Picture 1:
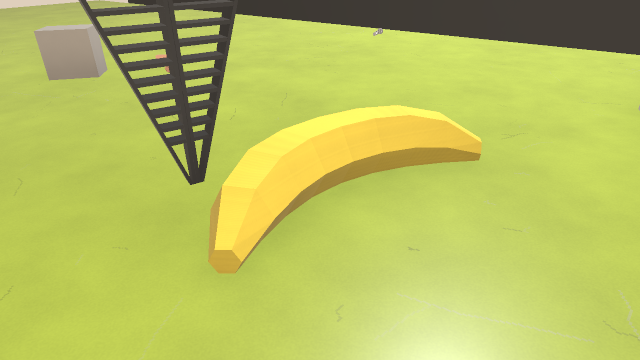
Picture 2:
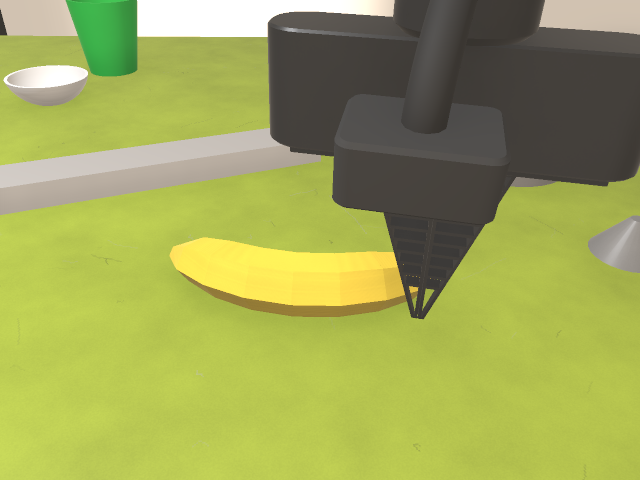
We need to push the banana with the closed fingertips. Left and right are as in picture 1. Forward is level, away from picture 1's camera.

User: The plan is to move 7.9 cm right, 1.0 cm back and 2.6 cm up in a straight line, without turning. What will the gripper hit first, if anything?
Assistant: The banana
